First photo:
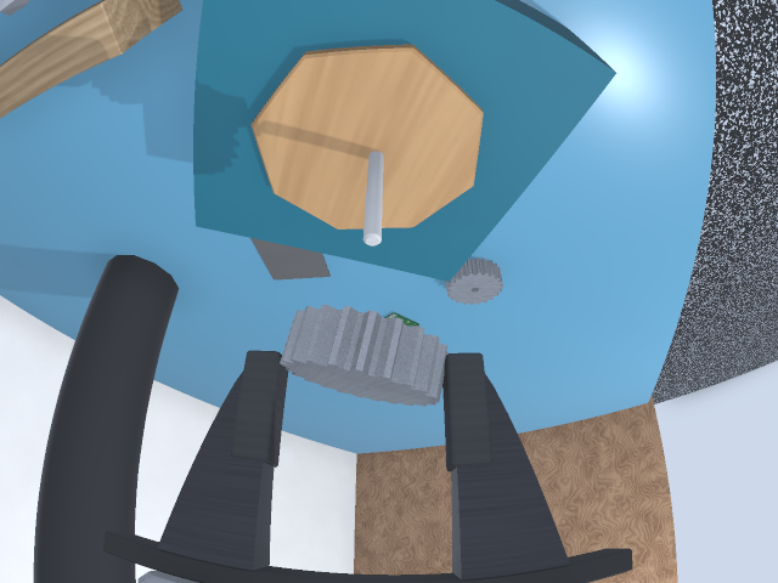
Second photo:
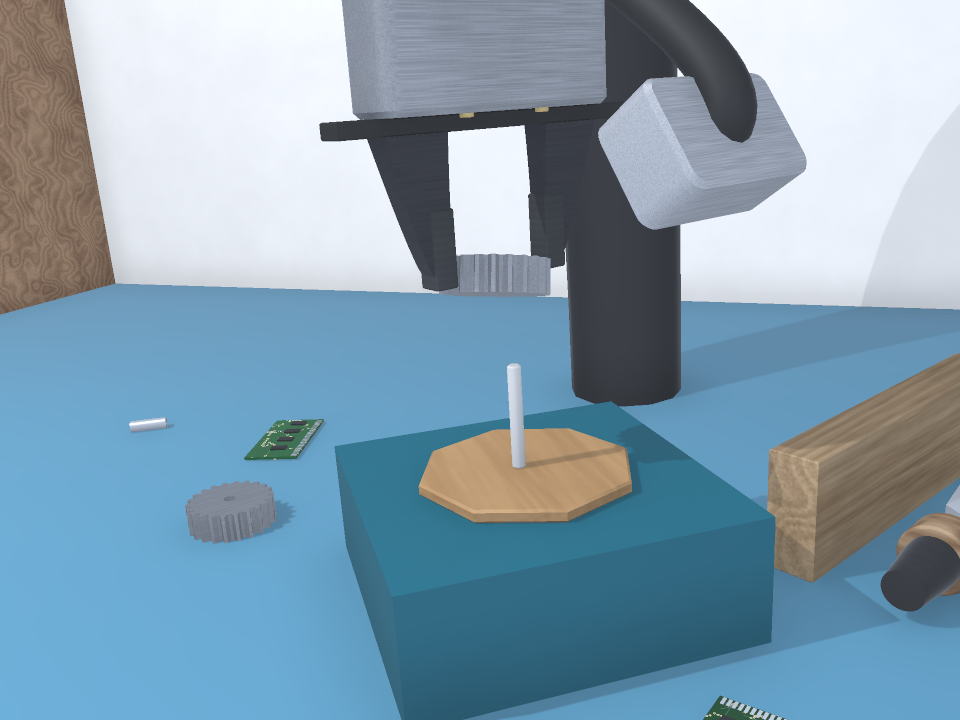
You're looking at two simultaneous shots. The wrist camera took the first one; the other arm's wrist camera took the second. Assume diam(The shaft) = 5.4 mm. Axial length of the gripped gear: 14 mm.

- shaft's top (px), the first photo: (372,241)
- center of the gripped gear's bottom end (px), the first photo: (370,338)
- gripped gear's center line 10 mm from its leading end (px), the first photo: (361,373)
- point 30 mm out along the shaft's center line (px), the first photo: (368,333)
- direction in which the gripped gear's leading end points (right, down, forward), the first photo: [0.21, -0.89, 0.40]
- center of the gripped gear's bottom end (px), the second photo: (494,294)
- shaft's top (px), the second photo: (513,364)
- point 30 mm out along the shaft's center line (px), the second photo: (509,288)
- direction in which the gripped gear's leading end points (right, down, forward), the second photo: [-0.01, 1.00, 0.03]
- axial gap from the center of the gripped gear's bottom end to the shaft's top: 26.4 mm
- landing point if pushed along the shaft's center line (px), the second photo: (498,360)
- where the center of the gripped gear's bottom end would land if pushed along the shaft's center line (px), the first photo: (373,262)
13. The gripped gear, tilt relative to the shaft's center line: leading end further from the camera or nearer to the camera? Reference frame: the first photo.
nearer
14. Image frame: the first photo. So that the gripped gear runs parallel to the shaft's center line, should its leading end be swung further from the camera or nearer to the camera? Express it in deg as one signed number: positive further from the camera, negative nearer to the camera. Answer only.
10
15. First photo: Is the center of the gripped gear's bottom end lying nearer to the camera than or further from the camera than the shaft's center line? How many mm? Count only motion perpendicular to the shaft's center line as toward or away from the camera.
9.7 mm further
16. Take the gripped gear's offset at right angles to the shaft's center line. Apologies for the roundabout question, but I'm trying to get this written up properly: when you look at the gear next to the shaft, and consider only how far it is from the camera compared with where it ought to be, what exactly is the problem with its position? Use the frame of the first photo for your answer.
It's too far from the camera
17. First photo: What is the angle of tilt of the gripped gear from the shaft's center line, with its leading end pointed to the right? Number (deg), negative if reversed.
11
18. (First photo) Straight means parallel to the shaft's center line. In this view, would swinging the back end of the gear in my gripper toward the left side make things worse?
Yes
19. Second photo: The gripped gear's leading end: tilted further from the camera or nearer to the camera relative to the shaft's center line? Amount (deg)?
15° nearer
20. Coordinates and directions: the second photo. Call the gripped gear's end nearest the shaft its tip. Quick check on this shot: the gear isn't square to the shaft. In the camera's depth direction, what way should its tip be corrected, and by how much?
Away from the camera, 15°
